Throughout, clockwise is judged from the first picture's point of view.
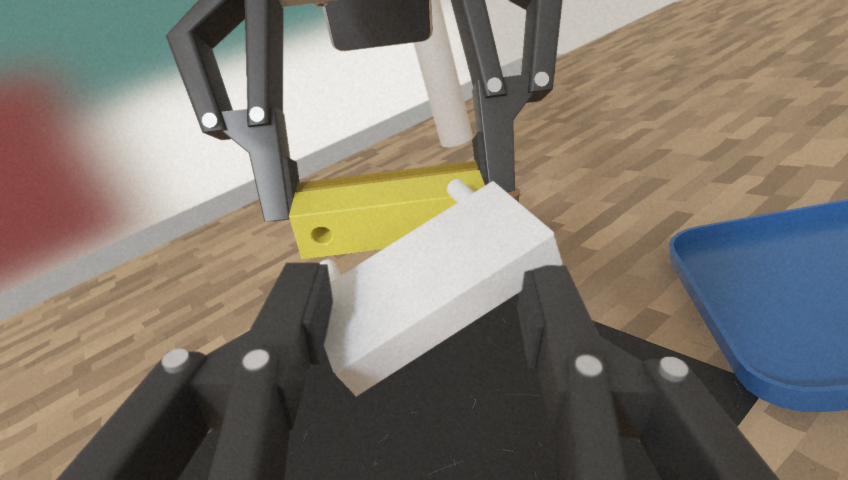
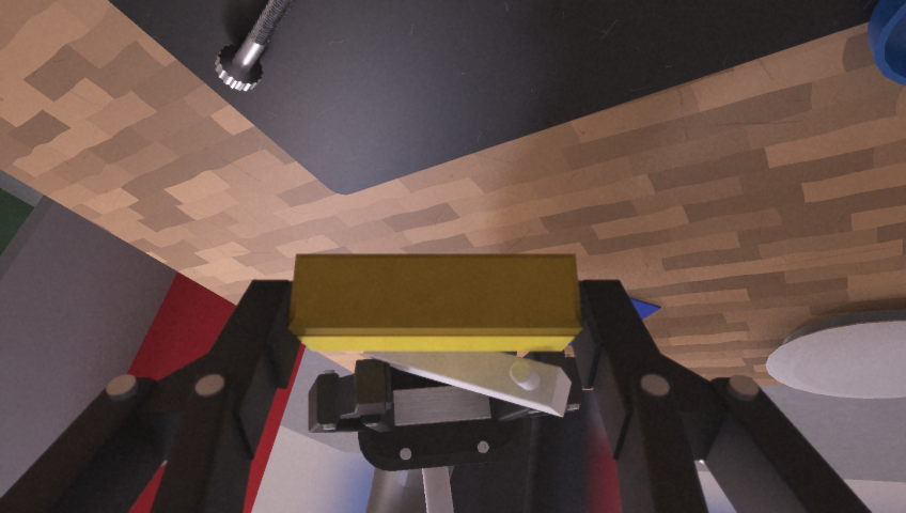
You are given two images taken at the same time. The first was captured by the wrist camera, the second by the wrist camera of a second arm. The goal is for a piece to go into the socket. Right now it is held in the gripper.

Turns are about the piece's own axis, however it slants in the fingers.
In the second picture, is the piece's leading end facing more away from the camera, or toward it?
Toward
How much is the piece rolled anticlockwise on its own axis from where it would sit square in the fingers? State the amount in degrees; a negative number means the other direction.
23
